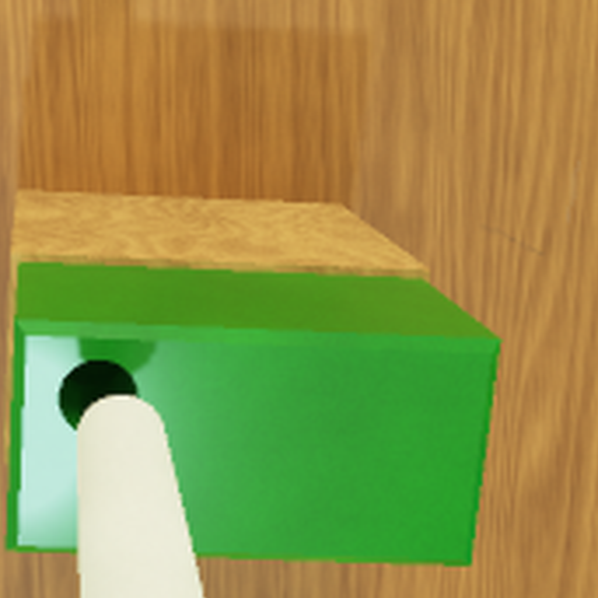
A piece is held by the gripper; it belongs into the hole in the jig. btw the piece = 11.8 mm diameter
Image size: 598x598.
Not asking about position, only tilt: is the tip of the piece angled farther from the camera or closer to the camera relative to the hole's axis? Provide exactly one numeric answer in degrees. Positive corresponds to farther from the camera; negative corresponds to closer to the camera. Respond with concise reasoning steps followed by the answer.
If it were straight, the piece would be seen about 21° from end-on
It's seen about 19° from end-on
Its back end leans 21 - 19 = 2° closer to the camera, so its tip points farther from the camera
=> 2
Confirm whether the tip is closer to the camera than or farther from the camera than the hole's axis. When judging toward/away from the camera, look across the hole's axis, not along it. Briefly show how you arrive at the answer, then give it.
Tip at [120, 437], hole at [98, 398]
Gap along the axis ≈ 20.7 mm
Pushed straight in, it lands at [111, 388]
Its miss has a component of 7.2 px closer to the camera
Scale that way ≈ 6.41 px/mm
Offset = 7.2 / 6.41 = 1.1 mm
=> closer
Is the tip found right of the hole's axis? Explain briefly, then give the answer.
Tip at [120, 437], hole at [98, 398]
Gap along the axis ≈ 20.7 mm
Pushed straight in, it lands at [111, 388]
Its miss has a component of 14.9 px right
Scale that way ≈ 6.74 px/mm
Offset = 14.9 / 6.74 = 2.2 mm
=> yes
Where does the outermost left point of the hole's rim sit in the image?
[58, 404]
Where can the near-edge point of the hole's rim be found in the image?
[92, 360]
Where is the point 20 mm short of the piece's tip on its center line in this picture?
[128, 494]
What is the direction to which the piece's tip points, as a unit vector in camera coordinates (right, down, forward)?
[0.00, -0.21, 0.98]
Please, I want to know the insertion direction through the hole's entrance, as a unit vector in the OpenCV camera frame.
[-0.03, -0.24, 0.97]
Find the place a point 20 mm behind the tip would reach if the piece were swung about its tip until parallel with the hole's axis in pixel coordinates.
[131, 497]
